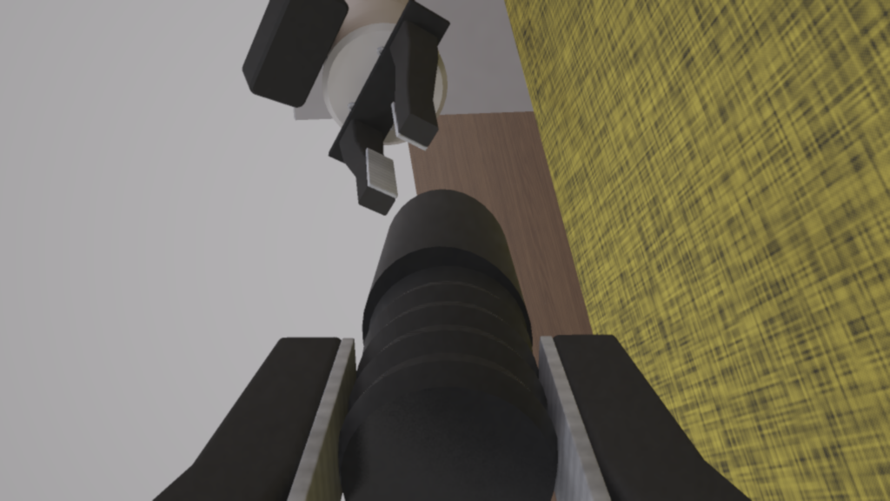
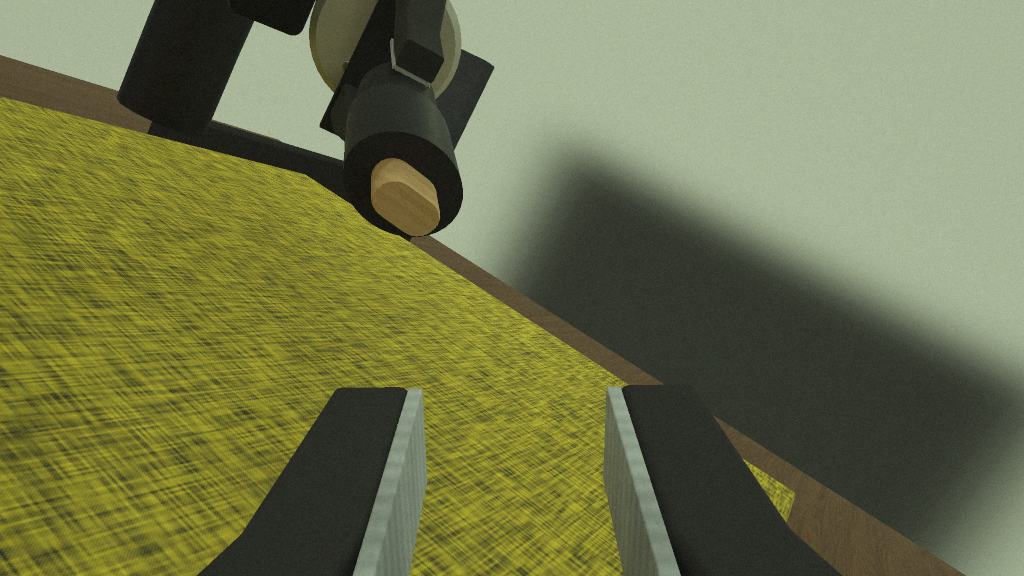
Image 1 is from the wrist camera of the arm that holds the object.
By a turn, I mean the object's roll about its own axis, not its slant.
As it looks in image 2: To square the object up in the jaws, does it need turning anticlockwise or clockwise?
anticlockwise
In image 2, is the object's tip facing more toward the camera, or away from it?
toward
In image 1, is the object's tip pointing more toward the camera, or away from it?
away
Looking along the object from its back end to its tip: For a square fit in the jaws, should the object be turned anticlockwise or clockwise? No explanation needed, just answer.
clockwise
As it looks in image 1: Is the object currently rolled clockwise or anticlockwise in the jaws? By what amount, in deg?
anticlockwise, 13°
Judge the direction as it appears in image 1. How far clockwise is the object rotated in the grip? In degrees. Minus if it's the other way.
-13
